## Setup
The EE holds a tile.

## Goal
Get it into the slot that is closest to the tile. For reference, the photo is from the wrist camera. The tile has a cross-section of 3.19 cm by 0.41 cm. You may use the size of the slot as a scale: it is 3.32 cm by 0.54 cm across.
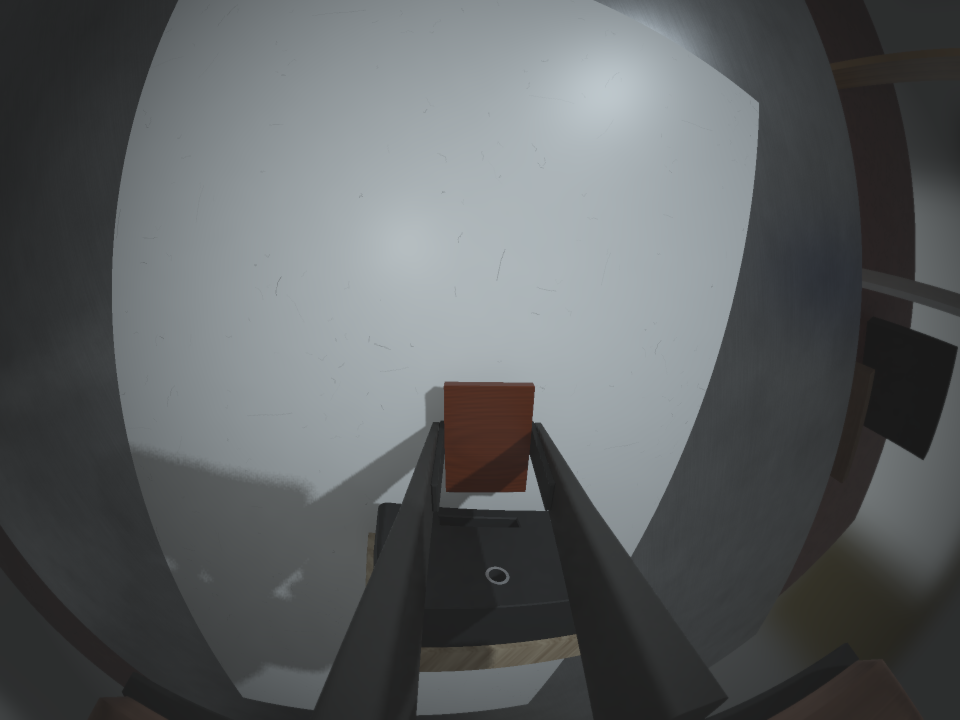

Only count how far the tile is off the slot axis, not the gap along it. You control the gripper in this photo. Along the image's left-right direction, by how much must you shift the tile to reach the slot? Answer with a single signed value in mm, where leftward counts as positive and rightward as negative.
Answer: -1.6 mm
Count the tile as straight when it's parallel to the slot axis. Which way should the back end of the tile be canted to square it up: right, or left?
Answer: It should be canted right.
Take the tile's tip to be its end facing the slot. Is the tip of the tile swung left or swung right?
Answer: It's swung right.
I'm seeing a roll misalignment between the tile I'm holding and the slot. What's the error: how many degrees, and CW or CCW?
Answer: 10° CW
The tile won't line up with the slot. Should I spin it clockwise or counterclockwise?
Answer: Spin it 10° counterclockwise.
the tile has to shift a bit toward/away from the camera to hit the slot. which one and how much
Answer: toward, 6.2 mm
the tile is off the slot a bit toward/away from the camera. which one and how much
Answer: away, 6.2 mm
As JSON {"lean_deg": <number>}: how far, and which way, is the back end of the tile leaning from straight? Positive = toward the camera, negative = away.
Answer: {"lean_deg": 4}
